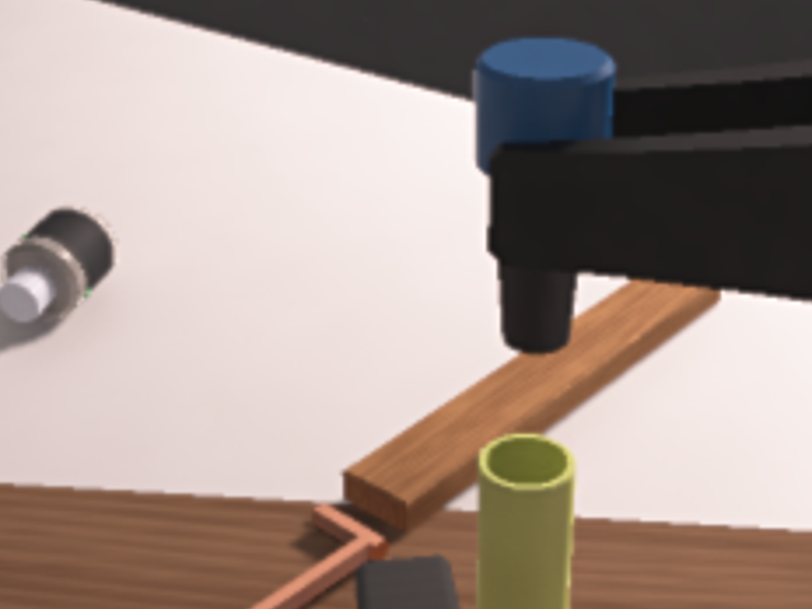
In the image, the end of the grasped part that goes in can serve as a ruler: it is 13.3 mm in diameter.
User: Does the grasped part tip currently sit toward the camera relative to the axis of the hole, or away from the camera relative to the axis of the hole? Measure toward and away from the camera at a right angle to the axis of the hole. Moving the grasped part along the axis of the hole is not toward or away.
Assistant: toward
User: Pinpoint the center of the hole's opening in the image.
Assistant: (526, 460)
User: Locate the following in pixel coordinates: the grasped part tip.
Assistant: (535, 337)
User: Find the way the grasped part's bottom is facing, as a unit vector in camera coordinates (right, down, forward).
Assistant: [0.01, 0.84, 0.54]
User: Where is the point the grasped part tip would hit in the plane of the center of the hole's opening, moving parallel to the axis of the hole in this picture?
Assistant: (530, 495)
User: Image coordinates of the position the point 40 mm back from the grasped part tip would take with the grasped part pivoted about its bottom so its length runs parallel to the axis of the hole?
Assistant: (544, 80)
